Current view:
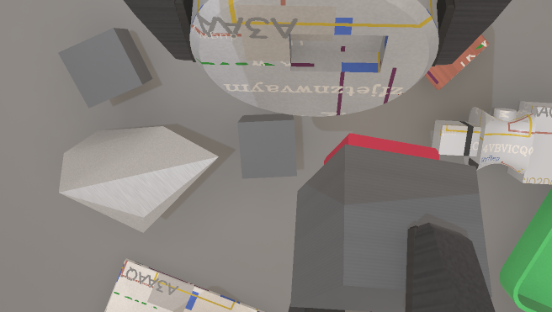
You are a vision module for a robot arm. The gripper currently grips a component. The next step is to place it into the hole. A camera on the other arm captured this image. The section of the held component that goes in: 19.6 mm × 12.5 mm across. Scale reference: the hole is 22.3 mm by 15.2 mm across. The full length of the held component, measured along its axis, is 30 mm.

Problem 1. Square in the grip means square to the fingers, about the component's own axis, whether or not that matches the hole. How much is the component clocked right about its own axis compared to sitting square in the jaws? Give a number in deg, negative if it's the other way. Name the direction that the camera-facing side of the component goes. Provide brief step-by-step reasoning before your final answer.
Across its tip, its midline runs from [337, 145] to [420, 159]
Square in the fingers, that would run from [342, 141] to [414, 162]
So it's rolled about 12° left
=> -12
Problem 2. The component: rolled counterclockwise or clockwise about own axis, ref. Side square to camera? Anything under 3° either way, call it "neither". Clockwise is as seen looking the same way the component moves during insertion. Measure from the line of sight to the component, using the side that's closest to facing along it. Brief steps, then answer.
Across its tip, its midline runs from [337, 145] to [420, 159]
Square to the camera, that would run from [334, 154] to [426, 150]
So it's rolled about 27° clockwise
=> Clockwise
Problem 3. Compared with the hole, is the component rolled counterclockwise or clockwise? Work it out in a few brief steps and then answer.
Across its tip, its midline runs from [337, 145] to [420, 159]
Matched to the hole, that would run from [334, 151] to [425, 153]
So it's rolled about 20° clockwise
=> Clockwise
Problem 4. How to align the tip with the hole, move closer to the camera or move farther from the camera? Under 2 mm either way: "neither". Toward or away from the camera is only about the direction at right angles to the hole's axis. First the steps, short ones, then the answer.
Tip at [380, 152], hole at [337, 54]
Gap along the axis ≈ 29.5 mm
Pushed straight in, it lands at [377, 28]
Its miss has a component of 24.4 px closer to the camera
Scale that way ≈ 2.61 px/mm
Offset = 24.4 / 2.61 = 9.3 mm
=> Farther
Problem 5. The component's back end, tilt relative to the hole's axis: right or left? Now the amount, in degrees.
0°
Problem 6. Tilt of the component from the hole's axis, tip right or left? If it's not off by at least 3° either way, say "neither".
neither
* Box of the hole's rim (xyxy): [288, 33, 388, 72]
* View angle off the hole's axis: 56°
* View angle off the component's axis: 66°
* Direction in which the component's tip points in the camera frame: [0.01, -0.95, 0.31]
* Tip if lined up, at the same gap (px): [336, 170]
